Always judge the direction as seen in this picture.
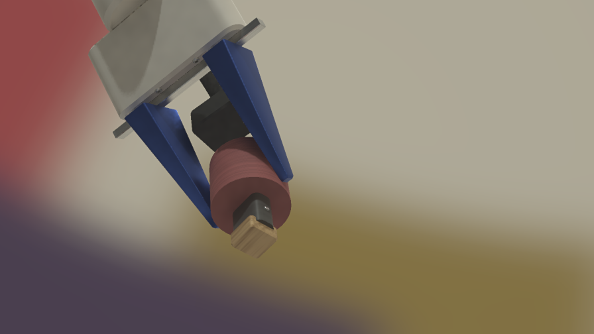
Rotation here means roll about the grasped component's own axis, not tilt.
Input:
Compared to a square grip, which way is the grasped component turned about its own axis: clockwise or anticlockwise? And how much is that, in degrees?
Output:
Anticlockwise, 11°
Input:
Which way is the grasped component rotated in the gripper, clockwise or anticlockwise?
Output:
Anticlockwise
